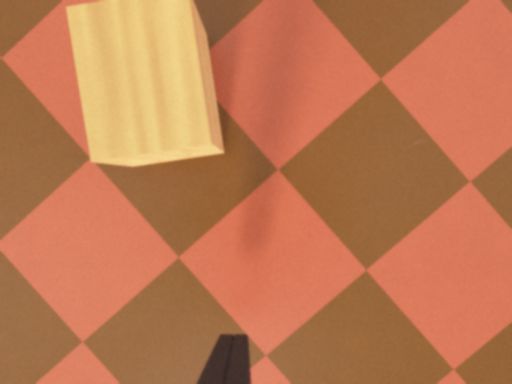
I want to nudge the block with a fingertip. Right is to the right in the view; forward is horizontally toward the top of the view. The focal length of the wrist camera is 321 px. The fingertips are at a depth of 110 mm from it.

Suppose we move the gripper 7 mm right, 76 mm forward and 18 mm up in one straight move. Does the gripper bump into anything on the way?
No
